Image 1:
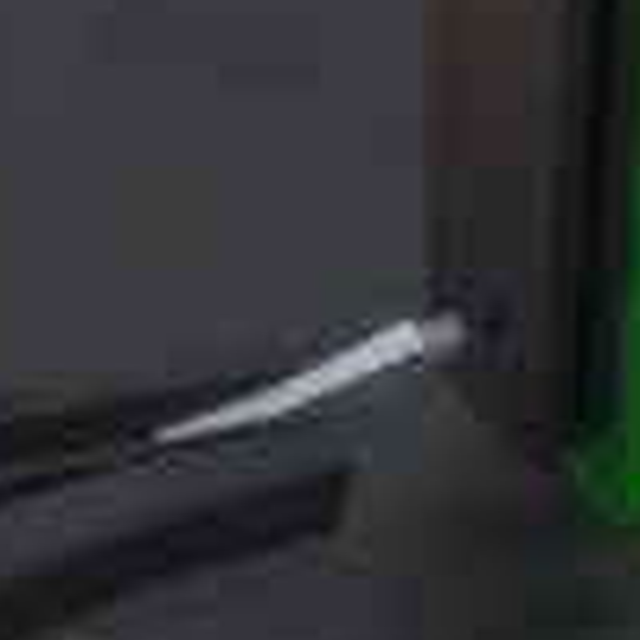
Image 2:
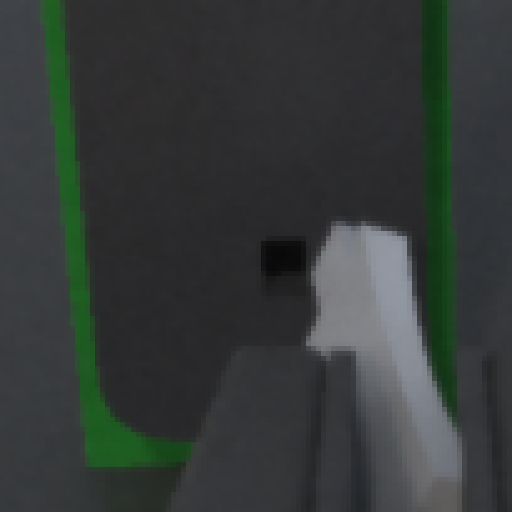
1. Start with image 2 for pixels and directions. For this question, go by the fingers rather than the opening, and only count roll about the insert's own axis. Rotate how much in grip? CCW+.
+23°
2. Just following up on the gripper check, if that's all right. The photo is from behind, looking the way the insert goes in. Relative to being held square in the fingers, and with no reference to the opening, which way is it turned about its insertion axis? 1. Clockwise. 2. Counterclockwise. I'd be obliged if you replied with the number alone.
1
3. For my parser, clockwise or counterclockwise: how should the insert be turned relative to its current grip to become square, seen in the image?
counterclockwise
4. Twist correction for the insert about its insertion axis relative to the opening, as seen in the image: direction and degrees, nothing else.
counterclockwise 25°
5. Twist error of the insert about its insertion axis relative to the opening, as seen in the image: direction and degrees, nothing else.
clockwise 25°
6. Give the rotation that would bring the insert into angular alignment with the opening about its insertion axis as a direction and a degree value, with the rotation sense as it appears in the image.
anticlockwise 25 deg
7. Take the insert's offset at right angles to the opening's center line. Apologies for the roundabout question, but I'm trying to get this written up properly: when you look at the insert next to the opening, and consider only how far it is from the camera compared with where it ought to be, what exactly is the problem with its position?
It's too close to the camera
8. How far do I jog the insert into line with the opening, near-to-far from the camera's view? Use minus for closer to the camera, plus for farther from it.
+5.3 mm
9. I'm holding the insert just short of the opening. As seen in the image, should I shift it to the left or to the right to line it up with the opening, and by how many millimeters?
To the left, 4.1 mm
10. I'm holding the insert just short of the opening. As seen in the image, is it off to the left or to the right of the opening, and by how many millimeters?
To the right, 4.1 mm
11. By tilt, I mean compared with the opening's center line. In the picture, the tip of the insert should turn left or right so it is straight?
right
